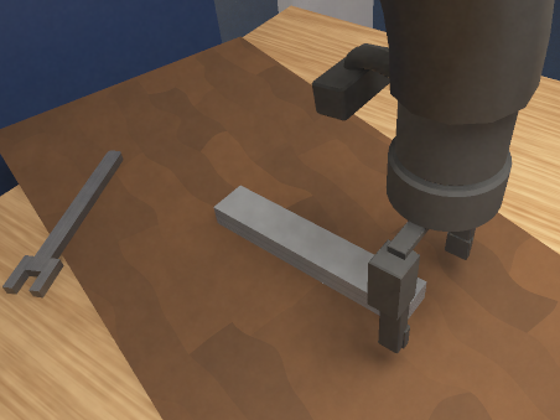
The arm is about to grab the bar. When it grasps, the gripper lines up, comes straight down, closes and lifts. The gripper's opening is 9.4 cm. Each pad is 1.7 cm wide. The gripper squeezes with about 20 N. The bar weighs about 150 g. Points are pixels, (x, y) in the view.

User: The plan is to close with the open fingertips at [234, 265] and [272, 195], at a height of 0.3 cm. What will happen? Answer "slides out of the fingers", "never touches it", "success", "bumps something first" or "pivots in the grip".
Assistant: pivots in the grip
